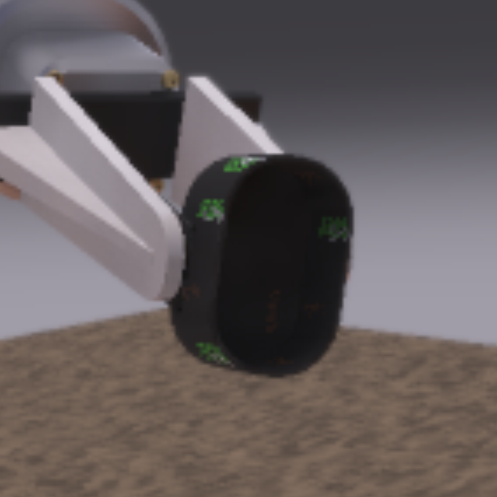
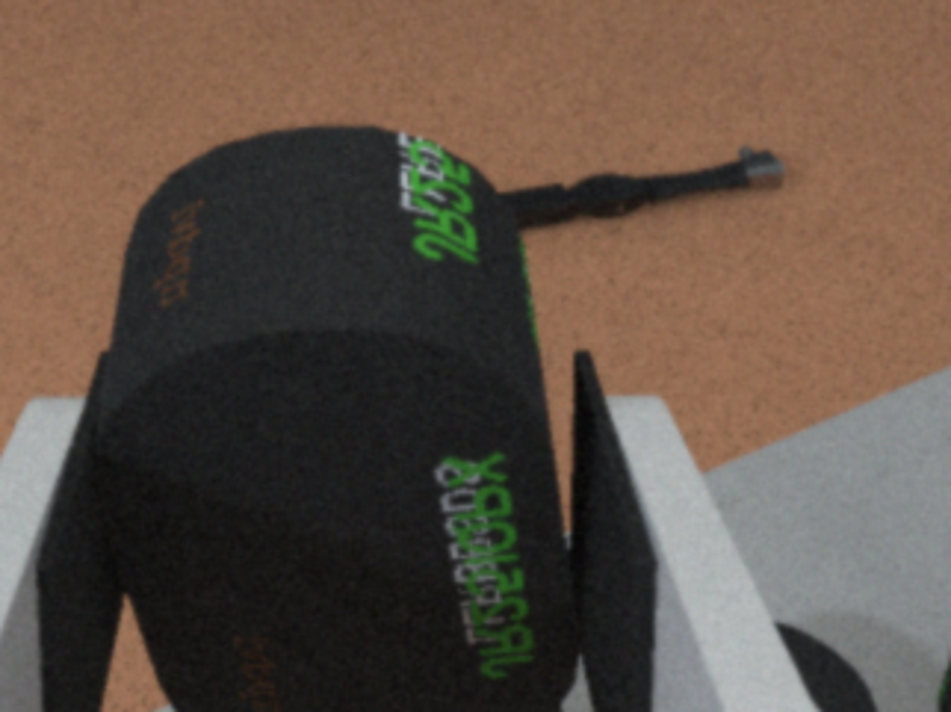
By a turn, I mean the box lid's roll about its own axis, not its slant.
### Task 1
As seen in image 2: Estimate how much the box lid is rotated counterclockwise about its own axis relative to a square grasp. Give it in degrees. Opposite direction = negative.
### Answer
9
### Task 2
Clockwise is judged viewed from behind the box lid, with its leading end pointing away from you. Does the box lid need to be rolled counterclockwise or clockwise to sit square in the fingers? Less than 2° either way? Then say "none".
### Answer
Clockwise
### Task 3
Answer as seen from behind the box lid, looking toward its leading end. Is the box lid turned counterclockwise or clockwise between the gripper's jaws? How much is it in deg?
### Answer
Counterclockwise, 9°
